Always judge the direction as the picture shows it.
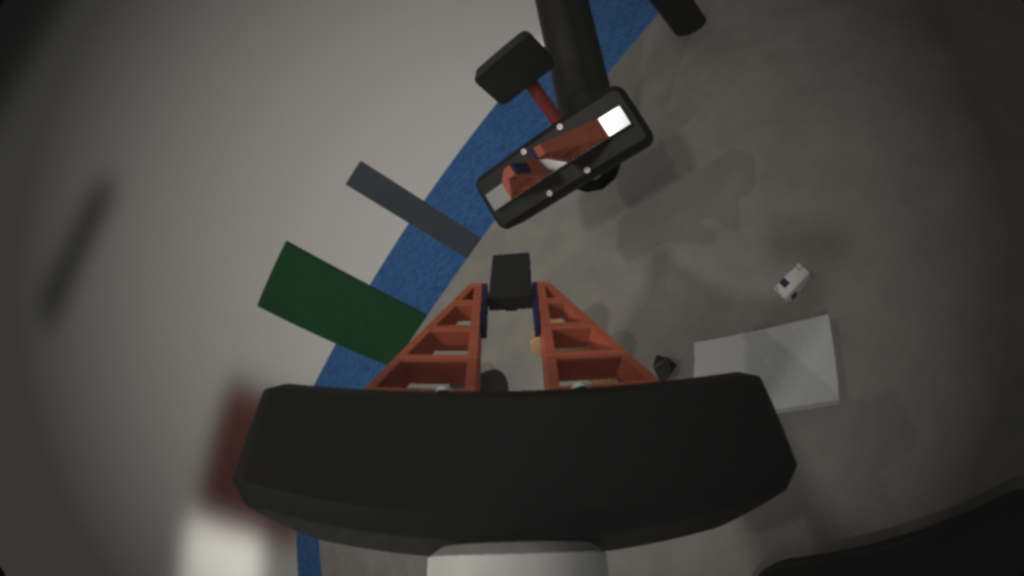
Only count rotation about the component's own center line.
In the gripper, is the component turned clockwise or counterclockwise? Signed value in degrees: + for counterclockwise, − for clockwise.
5.9
